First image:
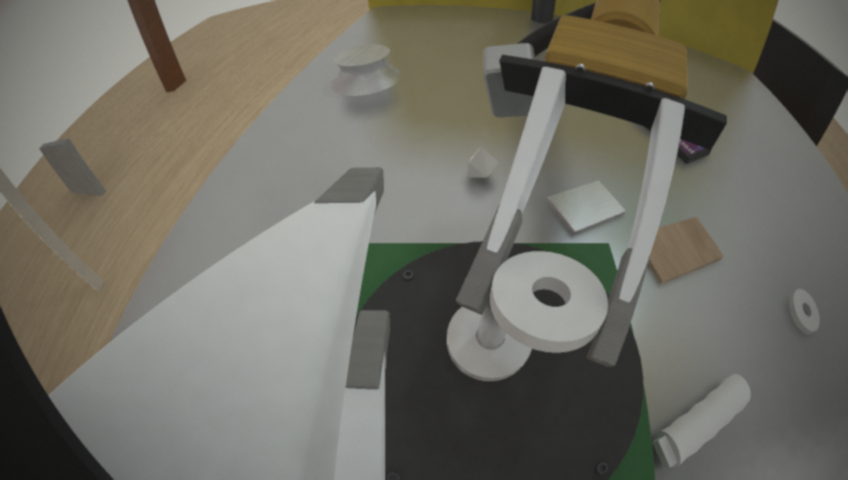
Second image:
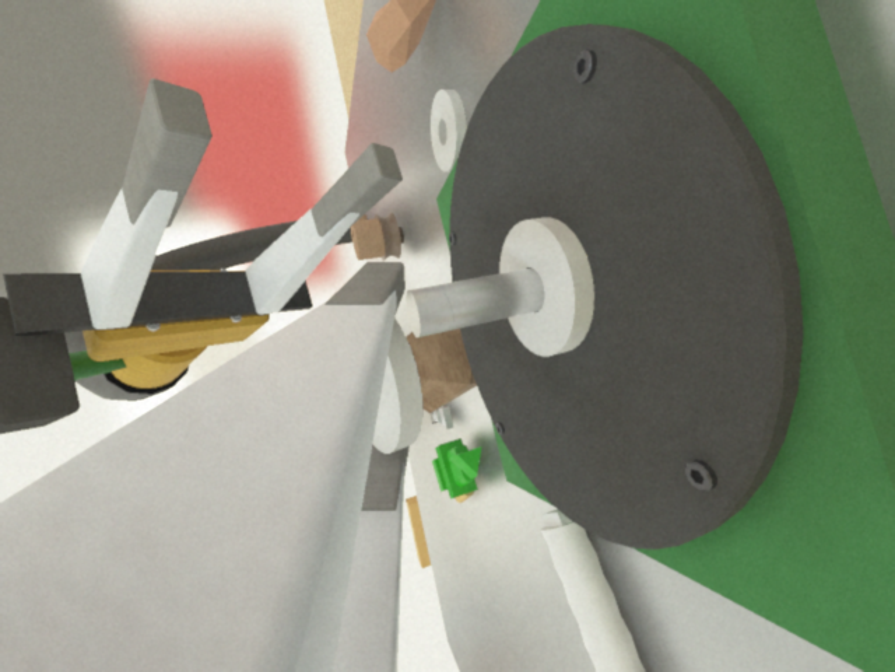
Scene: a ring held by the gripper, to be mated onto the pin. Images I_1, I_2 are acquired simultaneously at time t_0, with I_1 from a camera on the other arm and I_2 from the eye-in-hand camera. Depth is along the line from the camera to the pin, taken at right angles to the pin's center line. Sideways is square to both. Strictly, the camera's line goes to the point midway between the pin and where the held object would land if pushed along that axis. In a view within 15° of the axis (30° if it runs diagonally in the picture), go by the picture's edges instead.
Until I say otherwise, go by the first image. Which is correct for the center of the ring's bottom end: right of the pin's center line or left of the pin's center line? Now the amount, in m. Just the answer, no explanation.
right, 0.0170 m

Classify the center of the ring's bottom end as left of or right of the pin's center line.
right

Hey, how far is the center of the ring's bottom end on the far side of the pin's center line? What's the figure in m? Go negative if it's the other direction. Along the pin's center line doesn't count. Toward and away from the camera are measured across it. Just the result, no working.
-0.0002

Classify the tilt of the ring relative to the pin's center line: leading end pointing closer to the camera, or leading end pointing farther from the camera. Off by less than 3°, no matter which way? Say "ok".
closer

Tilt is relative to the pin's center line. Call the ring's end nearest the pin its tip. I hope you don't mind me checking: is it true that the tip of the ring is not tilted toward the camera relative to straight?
No
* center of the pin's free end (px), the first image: x=502, y=298
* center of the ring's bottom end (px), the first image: x=547, y=303
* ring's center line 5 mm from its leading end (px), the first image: x=550, y=294
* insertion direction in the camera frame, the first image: [0.06, 0.61, 0.79]
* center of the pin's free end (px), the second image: x=412, y=314
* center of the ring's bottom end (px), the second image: x=387, y=374
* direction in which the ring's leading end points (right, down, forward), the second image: [0.83, -0.20, 0.51]
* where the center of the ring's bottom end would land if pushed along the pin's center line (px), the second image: x=419, y=366
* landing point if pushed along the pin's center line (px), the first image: x=541, y=315

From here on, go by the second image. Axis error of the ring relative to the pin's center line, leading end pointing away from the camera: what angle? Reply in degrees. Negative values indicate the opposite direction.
14

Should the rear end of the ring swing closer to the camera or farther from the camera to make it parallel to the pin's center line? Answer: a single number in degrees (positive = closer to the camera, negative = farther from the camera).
-14
